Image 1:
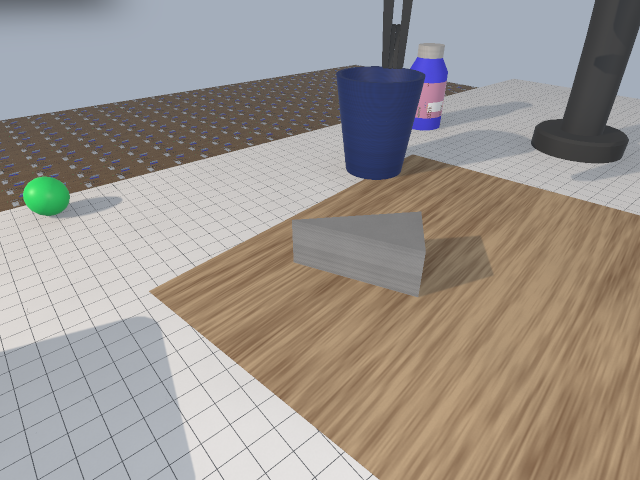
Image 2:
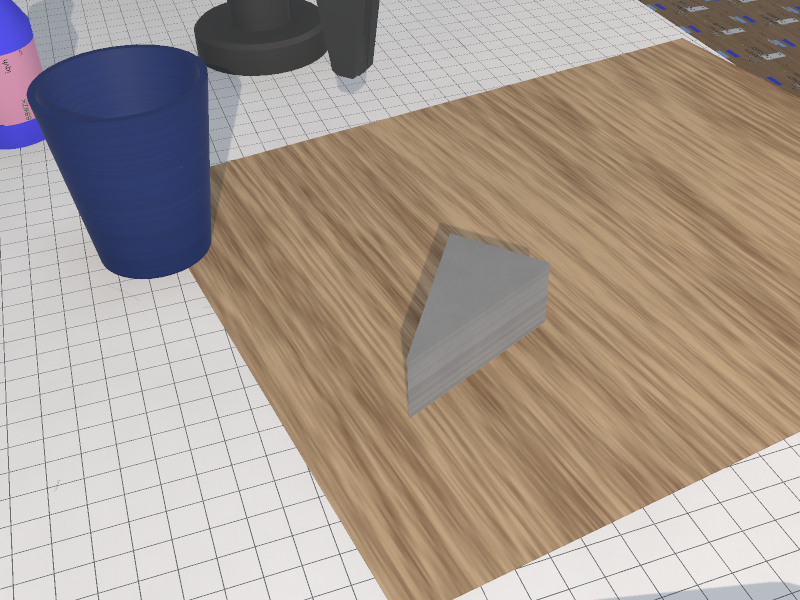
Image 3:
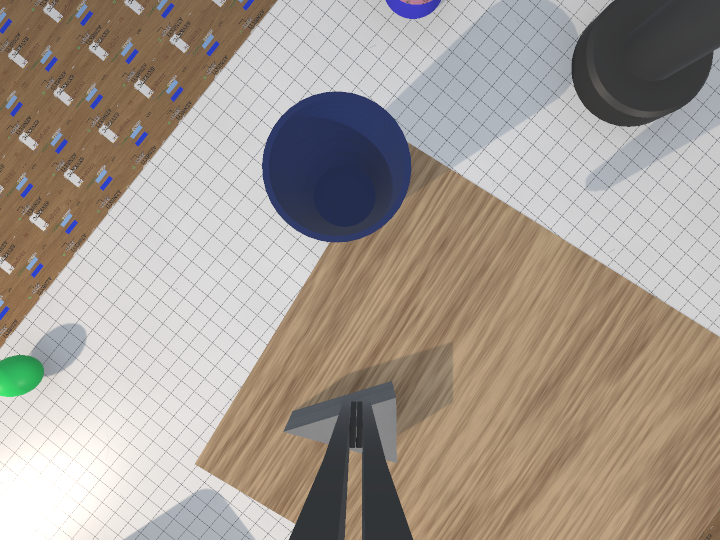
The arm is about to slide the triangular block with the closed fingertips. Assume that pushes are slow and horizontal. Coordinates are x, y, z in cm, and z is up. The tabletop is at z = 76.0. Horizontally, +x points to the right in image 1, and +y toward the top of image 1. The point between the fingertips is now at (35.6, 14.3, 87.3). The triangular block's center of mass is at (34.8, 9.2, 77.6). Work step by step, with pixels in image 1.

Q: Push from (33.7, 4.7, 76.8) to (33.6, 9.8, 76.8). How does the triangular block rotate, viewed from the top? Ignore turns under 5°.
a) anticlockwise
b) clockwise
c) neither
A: Center of mass: (376, 248)
Path: (364, 307) to (356, 254)
Looking along the push, its line passes 1.2 cm left of the center of mass.
Pushing on the left turns it clockwise.
Answer: b
